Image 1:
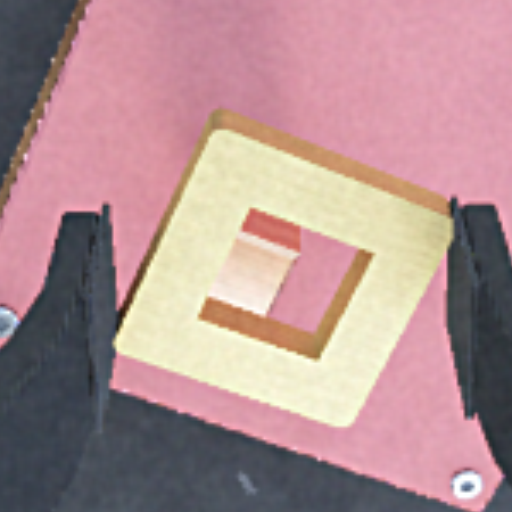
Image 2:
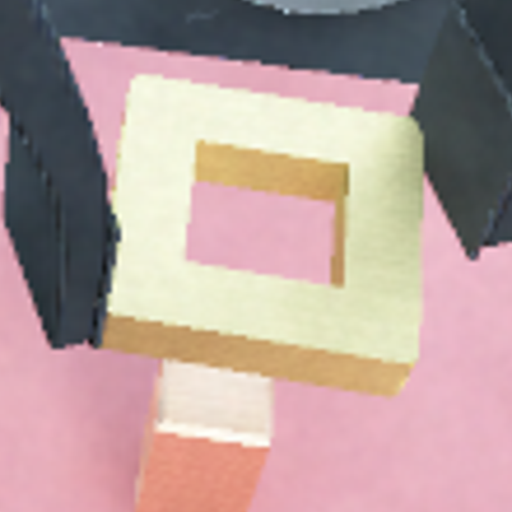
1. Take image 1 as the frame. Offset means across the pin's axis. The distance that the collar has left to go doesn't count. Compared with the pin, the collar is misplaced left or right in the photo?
Right
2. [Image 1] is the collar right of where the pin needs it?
yes
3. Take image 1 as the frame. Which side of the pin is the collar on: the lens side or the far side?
the lens side
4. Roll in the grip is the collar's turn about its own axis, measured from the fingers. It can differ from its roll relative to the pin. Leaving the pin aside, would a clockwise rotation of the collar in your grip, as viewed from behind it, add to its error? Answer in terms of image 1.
Yes
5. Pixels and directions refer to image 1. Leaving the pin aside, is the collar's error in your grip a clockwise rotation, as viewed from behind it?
Yes
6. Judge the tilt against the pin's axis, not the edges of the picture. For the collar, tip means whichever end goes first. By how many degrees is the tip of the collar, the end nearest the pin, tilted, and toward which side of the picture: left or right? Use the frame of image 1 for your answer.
3° to the left
